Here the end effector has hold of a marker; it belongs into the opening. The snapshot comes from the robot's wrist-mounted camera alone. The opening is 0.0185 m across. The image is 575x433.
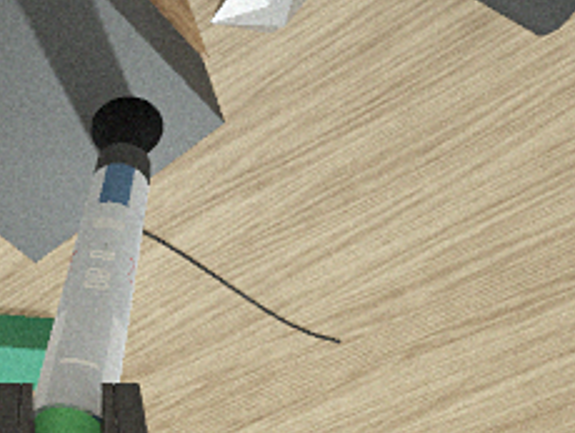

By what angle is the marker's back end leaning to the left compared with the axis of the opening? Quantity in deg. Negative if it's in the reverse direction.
10
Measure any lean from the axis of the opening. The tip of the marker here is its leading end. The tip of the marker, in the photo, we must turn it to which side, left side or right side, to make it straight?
left
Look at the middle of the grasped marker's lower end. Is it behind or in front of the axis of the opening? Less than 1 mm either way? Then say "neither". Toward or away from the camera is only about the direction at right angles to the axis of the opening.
Behind
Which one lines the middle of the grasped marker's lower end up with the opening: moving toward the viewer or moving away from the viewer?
Toward
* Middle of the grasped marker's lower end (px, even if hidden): (124, 164)
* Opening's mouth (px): (127, 128)
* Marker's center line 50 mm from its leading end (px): (95, 301)
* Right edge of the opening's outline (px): (163, 124)
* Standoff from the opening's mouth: 5.6 mm
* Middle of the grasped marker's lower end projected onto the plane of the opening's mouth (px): (122, 152)
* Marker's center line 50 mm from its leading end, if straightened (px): (140, 303)
